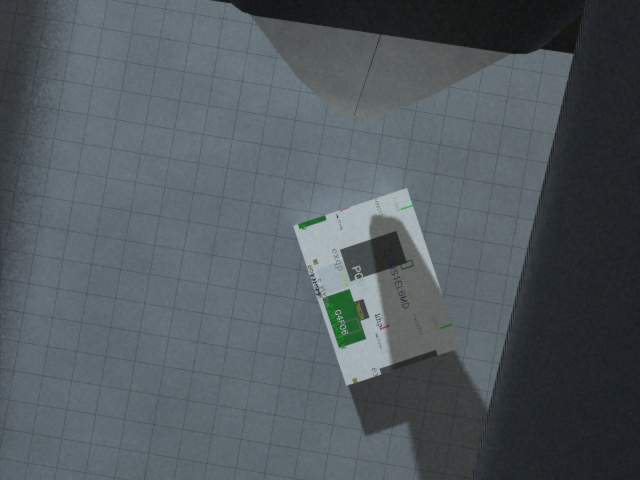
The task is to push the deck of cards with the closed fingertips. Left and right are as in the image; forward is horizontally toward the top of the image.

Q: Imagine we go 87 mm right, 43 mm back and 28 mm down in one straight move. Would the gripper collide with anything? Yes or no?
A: No
